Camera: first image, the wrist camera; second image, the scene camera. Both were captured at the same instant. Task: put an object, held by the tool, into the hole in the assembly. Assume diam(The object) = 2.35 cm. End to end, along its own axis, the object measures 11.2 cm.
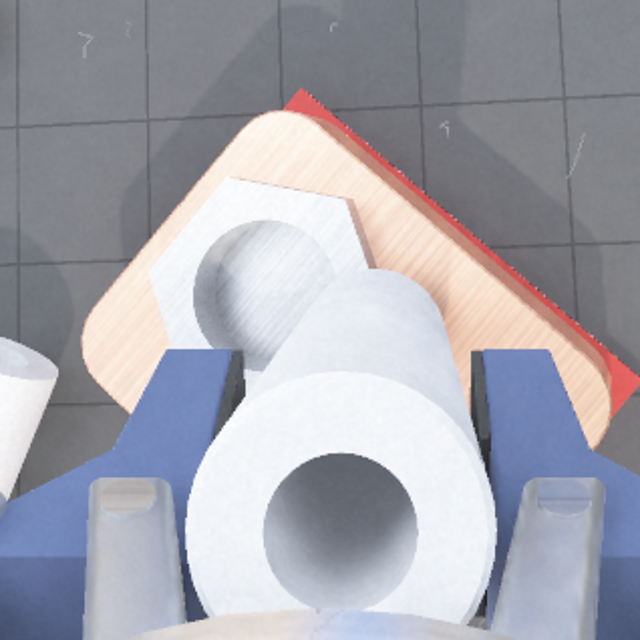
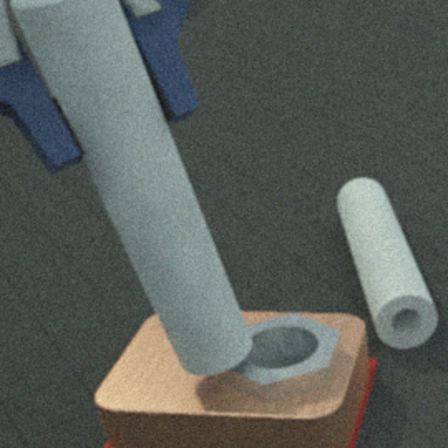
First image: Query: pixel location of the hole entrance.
(265, 295)
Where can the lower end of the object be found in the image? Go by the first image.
(374, 342)
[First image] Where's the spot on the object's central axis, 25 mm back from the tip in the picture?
(370, 364)
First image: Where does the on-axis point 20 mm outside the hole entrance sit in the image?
(230, 305)
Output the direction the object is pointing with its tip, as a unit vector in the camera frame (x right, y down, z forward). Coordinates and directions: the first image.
[0.00, 0.11, 0.99]
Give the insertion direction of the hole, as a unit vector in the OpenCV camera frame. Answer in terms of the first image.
[0.16, 0.12, 0.98]
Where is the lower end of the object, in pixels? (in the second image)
(215, 351)
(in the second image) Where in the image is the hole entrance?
(279, 346)
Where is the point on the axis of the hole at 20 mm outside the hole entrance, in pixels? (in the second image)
(270, 293)
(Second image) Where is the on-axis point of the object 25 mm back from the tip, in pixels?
(188, 287)
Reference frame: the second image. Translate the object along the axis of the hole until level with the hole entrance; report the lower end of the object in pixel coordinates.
(217, 356)
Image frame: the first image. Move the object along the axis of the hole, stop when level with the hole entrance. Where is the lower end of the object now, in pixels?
(376, 340)
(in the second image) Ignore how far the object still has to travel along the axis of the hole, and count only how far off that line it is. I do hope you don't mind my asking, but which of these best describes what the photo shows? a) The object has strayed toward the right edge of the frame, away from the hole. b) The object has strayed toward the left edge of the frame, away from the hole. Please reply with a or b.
b
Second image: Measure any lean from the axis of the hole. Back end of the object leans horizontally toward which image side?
Left
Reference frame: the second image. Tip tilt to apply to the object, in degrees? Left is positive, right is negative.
+9°
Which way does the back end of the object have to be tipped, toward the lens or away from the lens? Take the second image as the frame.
Away from the lens
